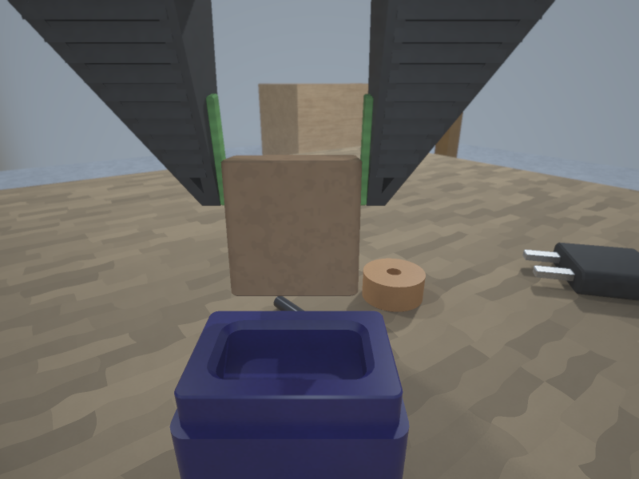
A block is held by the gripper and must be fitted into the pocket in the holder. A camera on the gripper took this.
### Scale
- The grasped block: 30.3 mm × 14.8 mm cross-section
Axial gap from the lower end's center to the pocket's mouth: 9 mm
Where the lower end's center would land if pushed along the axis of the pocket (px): [297, 314]
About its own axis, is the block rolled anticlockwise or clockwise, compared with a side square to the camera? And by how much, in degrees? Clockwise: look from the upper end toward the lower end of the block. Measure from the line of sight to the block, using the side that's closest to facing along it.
4° clockwise
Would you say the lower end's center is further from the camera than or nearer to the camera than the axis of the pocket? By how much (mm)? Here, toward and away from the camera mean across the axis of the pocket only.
13 mm further
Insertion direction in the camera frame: [0.00, 0.92, 0.39]
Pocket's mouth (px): [292, 346]
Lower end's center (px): [296, 284]
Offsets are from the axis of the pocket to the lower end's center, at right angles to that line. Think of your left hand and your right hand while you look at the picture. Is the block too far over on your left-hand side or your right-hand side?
It's too far over on the right-hand side.
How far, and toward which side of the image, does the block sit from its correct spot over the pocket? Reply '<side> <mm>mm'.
right 1mm
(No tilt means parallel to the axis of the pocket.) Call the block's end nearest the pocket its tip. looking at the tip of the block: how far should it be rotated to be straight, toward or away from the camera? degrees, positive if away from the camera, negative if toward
+6°
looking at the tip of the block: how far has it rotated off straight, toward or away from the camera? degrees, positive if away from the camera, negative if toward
-6°
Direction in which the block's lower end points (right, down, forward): [0.00, 0.95, 0.30]
